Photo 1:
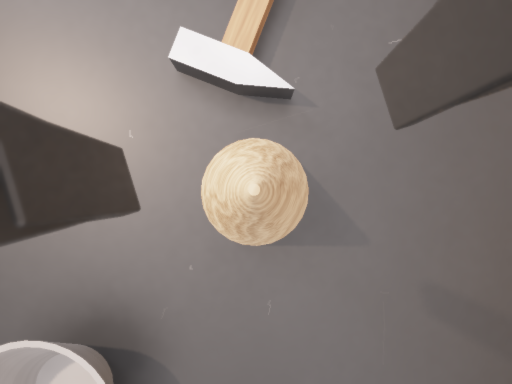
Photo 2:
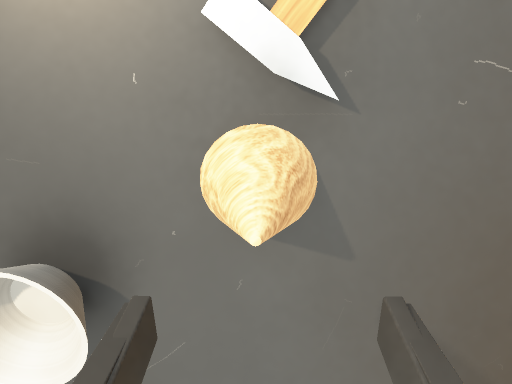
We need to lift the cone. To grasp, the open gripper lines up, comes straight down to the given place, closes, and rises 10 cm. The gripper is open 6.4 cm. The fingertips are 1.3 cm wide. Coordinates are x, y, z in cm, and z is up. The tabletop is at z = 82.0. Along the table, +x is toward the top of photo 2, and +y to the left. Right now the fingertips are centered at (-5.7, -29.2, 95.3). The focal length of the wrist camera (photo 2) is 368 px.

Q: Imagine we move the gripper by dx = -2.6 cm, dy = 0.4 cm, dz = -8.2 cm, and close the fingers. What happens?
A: It slips out as the fingers close.

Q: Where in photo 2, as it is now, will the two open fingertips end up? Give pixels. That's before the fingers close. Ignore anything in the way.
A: (196, 245) and (320, 245)

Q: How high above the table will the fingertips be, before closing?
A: 5.1 cm
